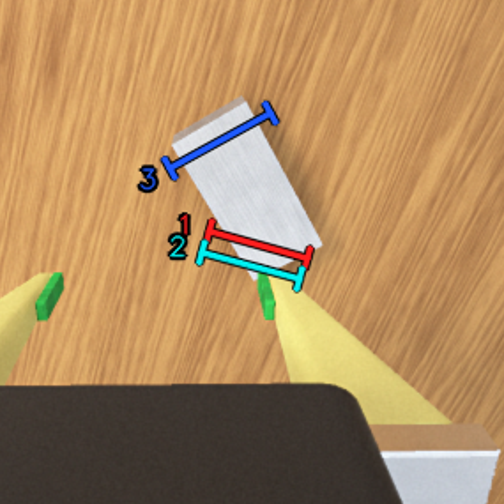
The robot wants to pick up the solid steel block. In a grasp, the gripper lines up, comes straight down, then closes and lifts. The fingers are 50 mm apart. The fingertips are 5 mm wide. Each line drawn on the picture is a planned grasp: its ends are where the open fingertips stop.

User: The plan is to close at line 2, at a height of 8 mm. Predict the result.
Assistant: A finger catches its edge, and pushes it aside.
